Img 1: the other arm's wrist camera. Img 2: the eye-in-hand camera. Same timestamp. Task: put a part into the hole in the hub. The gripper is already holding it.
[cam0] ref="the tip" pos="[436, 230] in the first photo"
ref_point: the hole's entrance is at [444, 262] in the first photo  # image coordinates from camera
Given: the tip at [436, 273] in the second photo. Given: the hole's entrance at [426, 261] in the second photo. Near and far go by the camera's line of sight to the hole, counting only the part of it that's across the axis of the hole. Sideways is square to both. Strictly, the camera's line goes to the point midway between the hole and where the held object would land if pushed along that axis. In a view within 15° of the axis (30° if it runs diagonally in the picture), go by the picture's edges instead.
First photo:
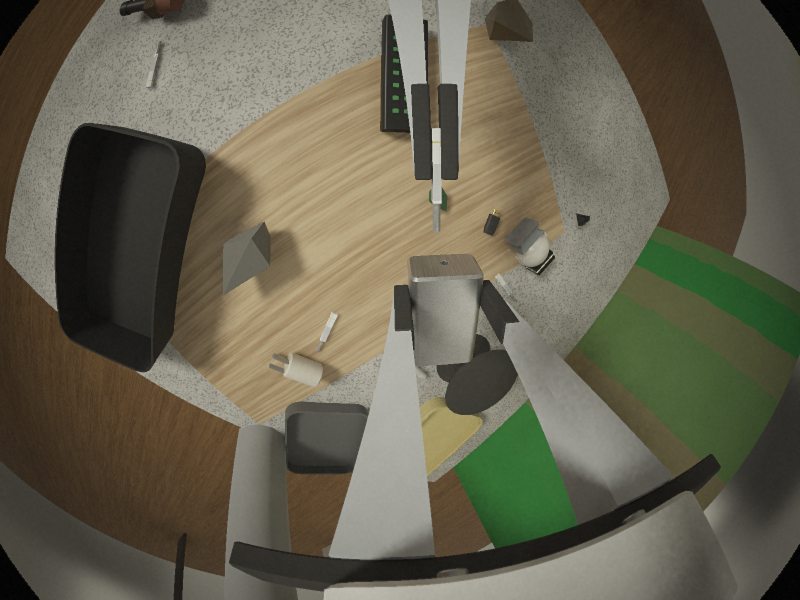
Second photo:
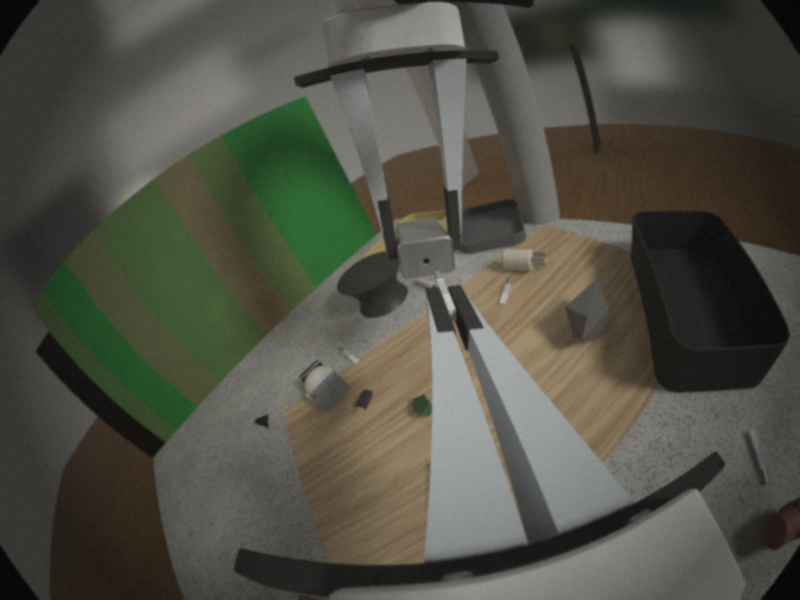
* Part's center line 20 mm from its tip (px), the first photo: [436, 190]
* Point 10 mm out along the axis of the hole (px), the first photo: [445, 244]
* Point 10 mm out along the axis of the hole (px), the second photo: [428, 267]
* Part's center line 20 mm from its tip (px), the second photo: [441, 288]
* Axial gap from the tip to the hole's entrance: 16 mm
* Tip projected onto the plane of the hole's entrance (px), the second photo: [432, 264]
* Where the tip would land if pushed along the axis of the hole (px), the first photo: [436, 260]

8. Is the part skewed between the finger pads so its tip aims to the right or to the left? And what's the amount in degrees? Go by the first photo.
0.0 degrees

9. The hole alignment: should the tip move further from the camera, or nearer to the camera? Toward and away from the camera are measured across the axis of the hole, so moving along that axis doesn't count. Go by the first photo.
Nearer

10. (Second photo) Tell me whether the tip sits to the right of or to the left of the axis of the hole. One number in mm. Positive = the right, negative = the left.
3

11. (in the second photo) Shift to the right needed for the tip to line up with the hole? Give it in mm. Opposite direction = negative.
-3
